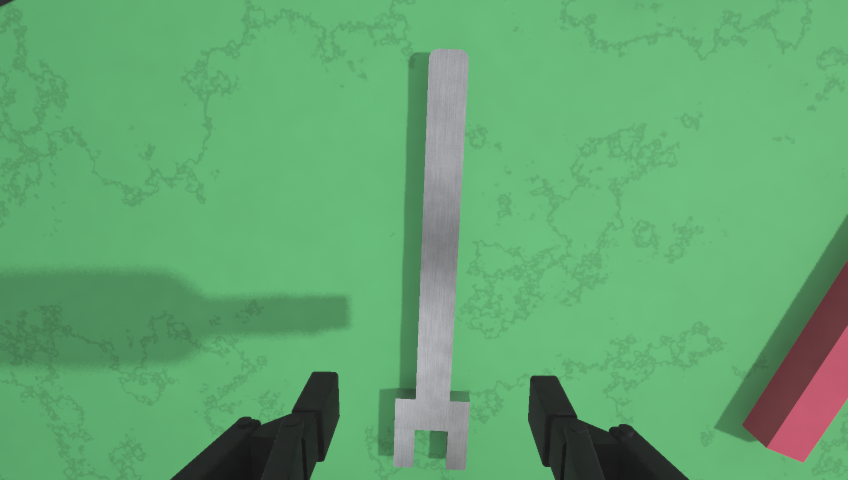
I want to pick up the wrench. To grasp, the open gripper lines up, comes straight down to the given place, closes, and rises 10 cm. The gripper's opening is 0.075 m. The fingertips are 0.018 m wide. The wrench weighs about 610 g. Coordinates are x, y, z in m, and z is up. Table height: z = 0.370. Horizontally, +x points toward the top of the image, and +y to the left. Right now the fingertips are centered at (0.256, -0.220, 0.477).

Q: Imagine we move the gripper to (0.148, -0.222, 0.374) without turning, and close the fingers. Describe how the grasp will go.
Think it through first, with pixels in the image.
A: Open fingertips: (380, 457) and (493, 460)
Their height above the table: 0.004 m
Way in: clear.
The fingers overlap it by 0.009 m from their tips.
Width at the pads: 0.046 m
Once gripped, the pads press on it head-on.
Weight: about 610 g
Center of mass: (437, 295), 0.113 m horizontally from the middle of where it's gripped
That's more twist than the pads can resist.
Answer: It swings in the fingers, since they grip too far from its center of mass.
